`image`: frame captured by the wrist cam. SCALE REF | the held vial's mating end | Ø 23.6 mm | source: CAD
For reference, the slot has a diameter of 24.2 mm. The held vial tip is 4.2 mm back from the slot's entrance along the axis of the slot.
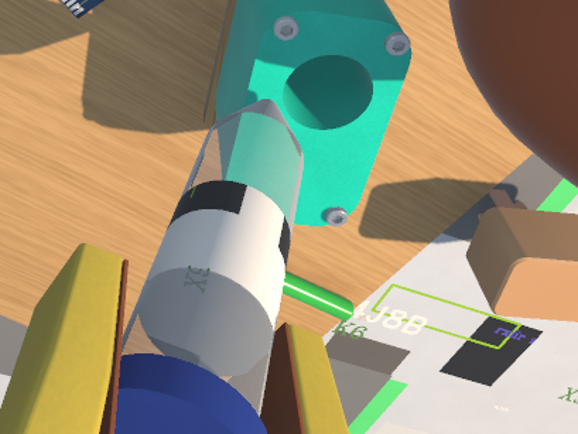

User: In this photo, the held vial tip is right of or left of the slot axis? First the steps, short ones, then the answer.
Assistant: Tip at [266, 108], slot at [327, 93]
Gap along the axis ≈ 4.2 mm
Pushed straight in, it lands at [264, 98]
Its miss has a component of 62.1 px left
Scale that way ≈ 3.78 px/mm
Offset = 62.1 / 3.78 = 16.4 mm
Answer: left
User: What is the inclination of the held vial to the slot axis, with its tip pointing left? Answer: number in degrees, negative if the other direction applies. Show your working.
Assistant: Tip at [266, 108]
50 mm back along its center line: [227, 243]
If it were straight, that would be at [299, 265]
The difference has a component of 62.4 px left
At about 5.1 px/mm, that's 62.4 / 5.1 = 12.2 mm
Its back end leans asin(12.2 / 50) = 14° that way, so its tip points right
Answer: -14
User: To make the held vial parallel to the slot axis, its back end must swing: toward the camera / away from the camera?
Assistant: away
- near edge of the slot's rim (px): [318, 56]
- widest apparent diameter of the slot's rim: 92 px
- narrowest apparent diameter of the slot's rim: 73 px
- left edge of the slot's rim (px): [283, 104]
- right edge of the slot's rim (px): [372, 82]
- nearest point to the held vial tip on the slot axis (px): [331, 103]
